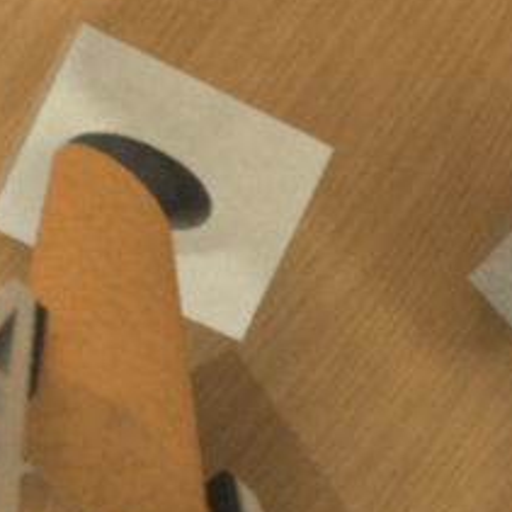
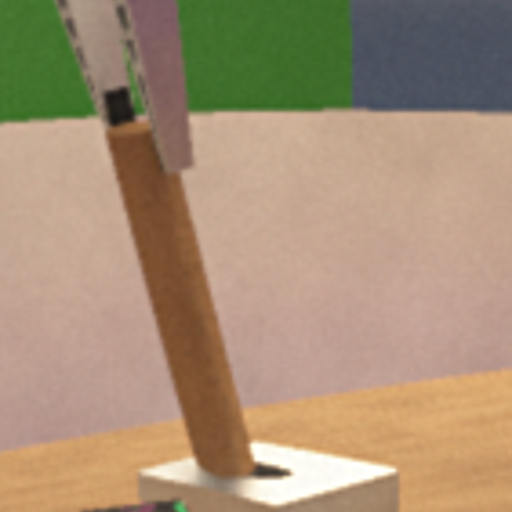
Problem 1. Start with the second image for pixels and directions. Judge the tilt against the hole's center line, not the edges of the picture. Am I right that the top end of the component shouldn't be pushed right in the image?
No
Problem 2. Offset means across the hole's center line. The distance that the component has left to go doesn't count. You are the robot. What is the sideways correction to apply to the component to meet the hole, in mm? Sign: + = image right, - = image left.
+6.2 mm
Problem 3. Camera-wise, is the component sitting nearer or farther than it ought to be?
nearer
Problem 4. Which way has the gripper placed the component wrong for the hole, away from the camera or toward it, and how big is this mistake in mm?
Toward the camera, 1.2 mm.
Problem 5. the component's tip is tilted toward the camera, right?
no
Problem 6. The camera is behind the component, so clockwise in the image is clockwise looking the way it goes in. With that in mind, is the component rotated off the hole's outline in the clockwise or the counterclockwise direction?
It's rotated off in the clockwise direction.
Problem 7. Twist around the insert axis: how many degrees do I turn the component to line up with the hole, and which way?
19°, counterclockwise
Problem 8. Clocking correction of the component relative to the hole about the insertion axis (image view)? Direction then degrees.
CCW 19 deg
